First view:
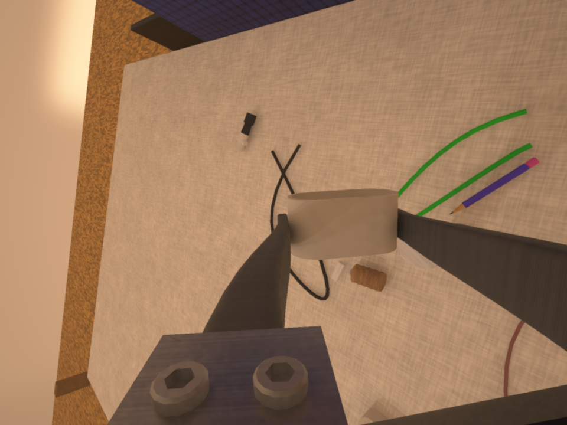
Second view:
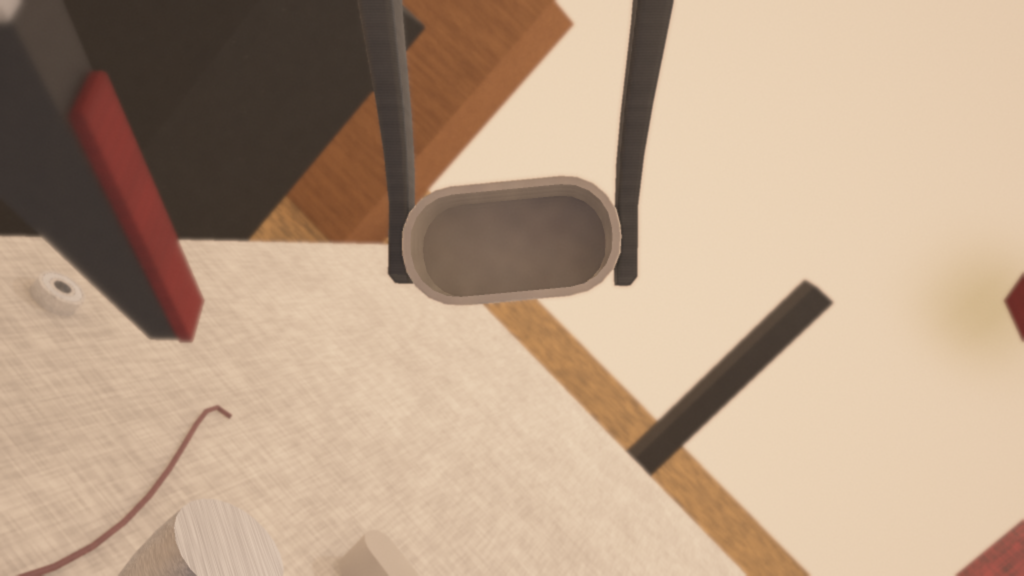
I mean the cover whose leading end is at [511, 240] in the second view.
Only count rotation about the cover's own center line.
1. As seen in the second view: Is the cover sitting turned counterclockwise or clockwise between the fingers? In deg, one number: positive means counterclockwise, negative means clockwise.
5.8
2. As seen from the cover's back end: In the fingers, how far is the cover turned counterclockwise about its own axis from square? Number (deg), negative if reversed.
-5.8
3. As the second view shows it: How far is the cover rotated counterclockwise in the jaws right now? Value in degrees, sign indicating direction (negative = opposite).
5.8
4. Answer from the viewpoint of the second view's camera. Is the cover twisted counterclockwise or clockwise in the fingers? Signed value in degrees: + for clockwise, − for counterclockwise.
-5.8
